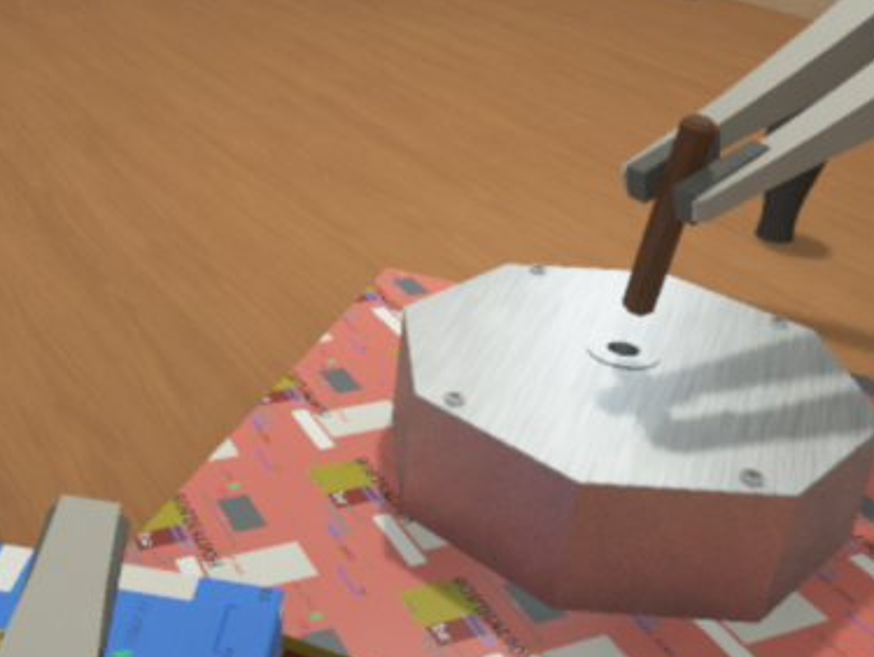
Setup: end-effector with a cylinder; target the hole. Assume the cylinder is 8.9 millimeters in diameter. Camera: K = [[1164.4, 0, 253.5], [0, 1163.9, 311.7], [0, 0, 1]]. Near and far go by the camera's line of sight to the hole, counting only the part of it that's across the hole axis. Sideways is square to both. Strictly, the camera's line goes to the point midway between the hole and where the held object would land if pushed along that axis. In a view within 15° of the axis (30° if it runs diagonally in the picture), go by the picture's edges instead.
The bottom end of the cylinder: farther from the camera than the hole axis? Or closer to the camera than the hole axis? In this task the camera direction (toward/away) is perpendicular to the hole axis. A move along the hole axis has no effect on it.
Closer
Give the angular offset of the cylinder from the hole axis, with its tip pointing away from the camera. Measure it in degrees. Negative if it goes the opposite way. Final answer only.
5
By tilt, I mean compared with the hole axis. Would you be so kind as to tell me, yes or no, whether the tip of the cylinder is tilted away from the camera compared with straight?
Yes
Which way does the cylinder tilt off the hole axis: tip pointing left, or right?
Left
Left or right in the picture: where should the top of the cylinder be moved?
Left
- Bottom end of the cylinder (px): (636, 310)
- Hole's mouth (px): (623, 348)
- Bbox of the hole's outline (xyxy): [606, 340, 640, 356]
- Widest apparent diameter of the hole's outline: 35 px
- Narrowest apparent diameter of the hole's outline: 15 px
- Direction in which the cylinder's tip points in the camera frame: [-0.10, 0.83, 0.55]
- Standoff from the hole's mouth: 0.013 m
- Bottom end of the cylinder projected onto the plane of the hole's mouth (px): (627, 353)
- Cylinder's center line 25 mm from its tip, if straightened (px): (654, 224)
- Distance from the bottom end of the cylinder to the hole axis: 0.003 m
